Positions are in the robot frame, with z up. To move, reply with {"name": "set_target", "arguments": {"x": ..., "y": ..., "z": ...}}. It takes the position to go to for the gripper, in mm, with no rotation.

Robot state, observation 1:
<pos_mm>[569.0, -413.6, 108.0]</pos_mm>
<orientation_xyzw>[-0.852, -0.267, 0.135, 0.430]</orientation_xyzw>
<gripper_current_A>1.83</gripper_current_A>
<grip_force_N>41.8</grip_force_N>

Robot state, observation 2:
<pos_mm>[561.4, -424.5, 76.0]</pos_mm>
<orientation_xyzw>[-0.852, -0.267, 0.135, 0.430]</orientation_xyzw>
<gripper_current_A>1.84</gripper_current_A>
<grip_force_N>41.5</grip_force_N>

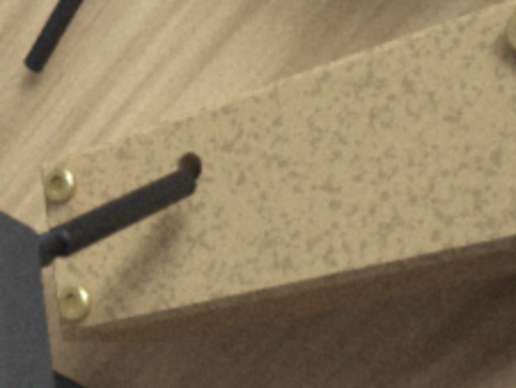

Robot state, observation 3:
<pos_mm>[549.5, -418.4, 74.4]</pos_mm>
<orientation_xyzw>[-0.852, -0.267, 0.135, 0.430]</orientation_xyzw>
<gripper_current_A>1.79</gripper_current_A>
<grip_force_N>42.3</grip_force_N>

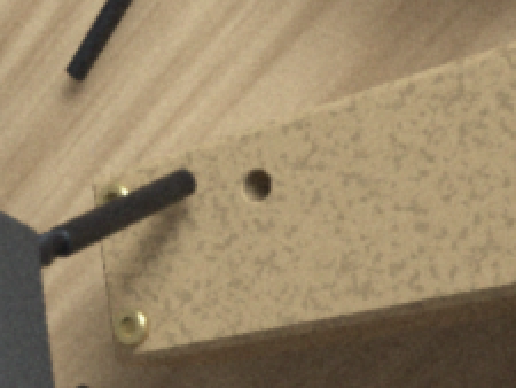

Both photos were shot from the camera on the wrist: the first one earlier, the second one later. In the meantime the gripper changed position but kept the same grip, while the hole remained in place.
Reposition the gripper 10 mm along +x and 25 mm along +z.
{"name": "set_target", "arguments": {"x": 559.5, "y": -418.4, "z": 99.4}}
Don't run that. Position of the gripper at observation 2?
[561.4, -424.5, 76.0]
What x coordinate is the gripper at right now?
549.5
